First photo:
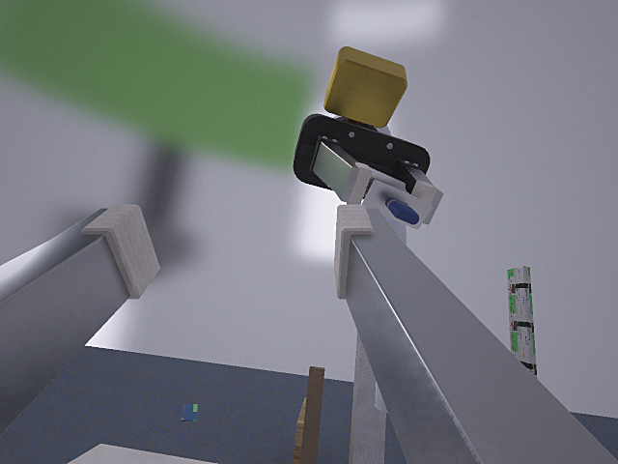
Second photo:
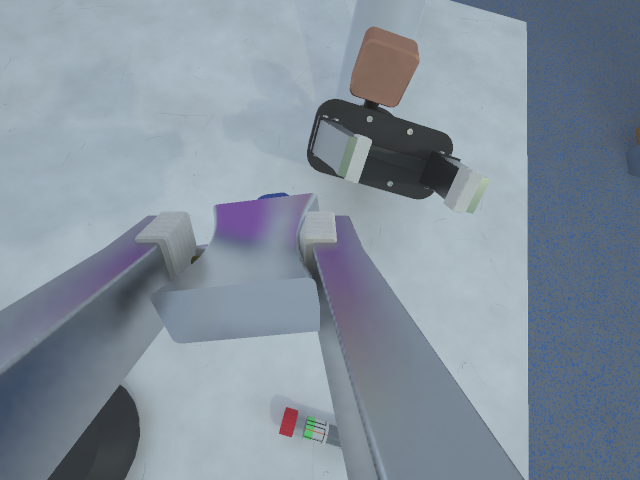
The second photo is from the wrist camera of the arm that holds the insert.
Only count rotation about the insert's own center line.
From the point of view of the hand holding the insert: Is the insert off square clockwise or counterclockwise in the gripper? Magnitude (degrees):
7° counterclockwise

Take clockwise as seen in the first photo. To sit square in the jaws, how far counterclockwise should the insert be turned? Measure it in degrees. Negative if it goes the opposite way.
7
